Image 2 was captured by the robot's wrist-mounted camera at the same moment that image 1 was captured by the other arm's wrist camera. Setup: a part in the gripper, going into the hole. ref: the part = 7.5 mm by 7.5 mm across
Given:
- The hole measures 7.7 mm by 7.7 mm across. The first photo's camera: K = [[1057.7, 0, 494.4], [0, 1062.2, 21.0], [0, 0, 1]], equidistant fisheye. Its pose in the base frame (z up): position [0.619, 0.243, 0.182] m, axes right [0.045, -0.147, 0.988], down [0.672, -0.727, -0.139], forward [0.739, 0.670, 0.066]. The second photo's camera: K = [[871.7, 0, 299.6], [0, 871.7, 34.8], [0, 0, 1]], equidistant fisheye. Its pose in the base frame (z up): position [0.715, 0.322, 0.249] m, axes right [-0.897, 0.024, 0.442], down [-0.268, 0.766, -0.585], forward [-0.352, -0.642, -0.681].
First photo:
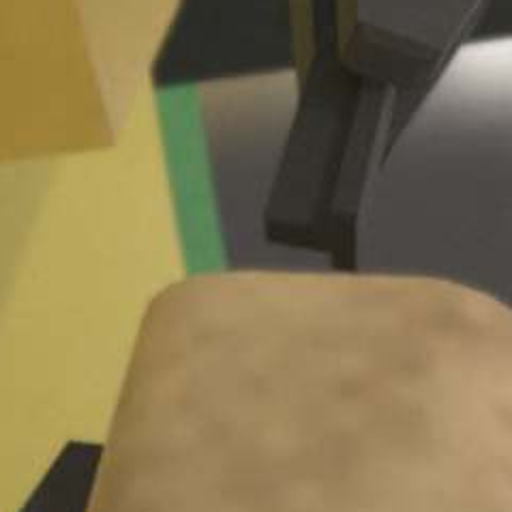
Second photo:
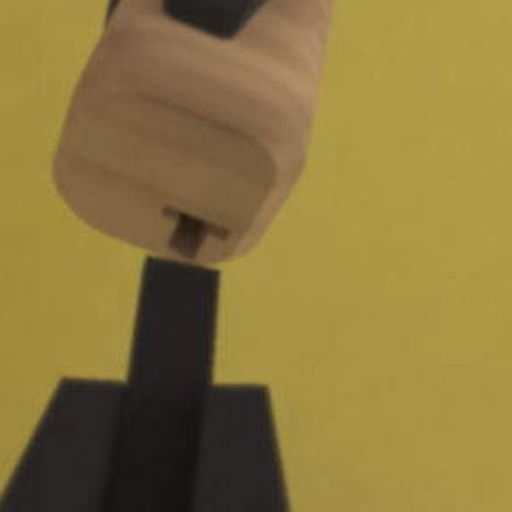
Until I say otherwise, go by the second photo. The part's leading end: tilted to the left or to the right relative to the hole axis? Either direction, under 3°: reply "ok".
Left
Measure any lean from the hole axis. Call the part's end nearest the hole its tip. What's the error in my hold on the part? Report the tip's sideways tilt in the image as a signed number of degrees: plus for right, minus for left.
-8°
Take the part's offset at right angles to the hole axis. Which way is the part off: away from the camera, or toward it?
toward
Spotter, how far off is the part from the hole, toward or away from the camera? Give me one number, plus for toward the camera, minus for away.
+3.4 mm
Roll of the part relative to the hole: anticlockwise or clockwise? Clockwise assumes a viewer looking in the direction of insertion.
Anticlockwise
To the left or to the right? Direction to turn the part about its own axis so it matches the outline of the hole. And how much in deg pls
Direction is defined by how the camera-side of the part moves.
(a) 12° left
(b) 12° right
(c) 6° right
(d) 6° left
c
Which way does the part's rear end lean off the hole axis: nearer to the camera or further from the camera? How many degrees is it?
Nearer, 4°
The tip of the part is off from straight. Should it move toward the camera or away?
toward
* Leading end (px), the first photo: [309, 239]
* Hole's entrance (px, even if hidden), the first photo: [248, 319]
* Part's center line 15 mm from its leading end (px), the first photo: [345, 105]
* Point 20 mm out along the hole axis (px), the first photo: [287, 143]
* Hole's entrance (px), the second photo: [188, 237]
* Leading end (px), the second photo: [176, 283]
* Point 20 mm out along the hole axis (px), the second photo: [142, 391]
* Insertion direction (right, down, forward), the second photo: [0.14, -0.59, 0.79]
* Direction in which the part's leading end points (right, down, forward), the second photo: [-0.01, -0.57, 0.82]
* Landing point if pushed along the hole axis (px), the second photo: [195, 219]
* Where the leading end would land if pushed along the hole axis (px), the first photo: [294, 324]
